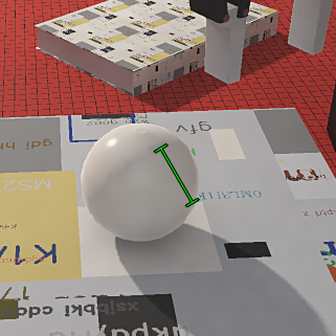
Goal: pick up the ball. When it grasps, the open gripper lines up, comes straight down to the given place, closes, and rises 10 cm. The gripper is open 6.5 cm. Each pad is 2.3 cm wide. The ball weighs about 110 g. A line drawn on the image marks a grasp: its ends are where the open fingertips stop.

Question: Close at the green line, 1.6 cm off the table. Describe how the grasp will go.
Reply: A finger hits the ball on the way in.
